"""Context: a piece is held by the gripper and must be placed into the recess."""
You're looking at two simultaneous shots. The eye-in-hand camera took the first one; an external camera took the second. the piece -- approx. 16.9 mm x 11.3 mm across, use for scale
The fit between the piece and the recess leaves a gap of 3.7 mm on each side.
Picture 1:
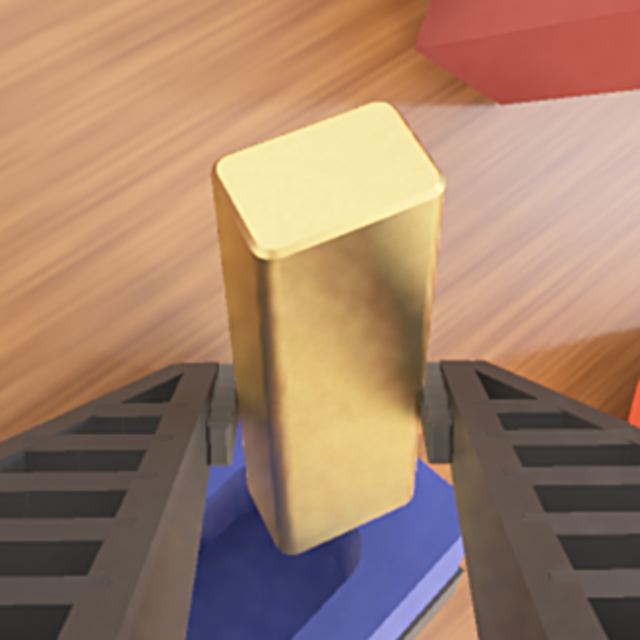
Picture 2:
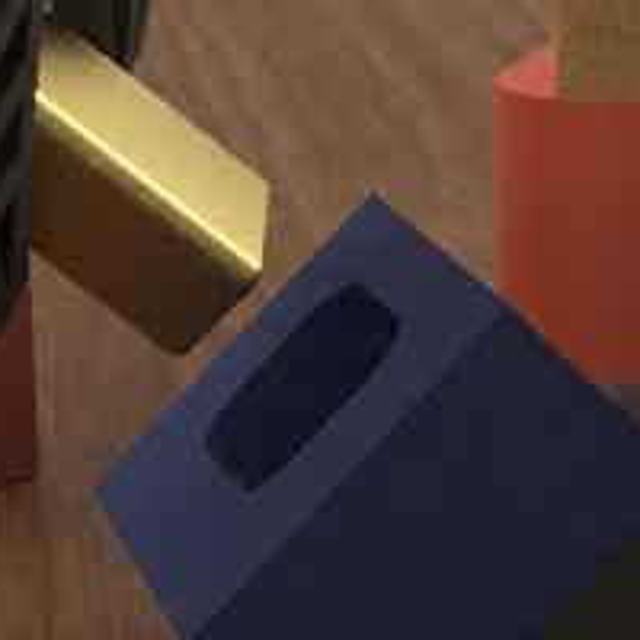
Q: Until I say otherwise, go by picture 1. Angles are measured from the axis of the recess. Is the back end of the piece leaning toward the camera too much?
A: No

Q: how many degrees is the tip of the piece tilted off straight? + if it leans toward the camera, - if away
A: +2°

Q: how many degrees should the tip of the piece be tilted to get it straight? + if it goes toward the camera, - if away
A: -2°

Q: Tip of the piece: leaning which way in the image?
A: Right

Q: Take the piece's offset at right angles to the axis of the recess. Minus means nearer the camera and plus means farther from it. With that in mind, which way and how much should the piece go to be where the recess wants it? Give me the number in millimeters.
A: -6.8 mm

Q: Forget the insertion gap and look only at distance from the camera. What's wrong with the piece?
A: Too far from the camera.

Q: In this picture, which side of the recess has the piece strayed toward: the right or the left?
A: It has strayed toward the right.

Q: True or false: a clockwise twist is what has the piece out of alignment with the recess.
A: True

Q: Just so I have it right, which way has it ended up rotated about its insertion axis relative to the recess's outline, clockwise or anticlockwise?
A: Clockwise

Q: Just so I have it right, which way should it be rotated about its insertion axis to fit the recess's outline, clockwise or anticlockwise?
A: Anticlockwise

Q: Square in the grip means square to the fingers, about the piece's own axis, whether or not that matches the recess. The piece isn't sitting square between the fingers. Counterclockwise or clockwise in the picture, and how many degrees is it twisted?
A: Counterclockwise, 25°
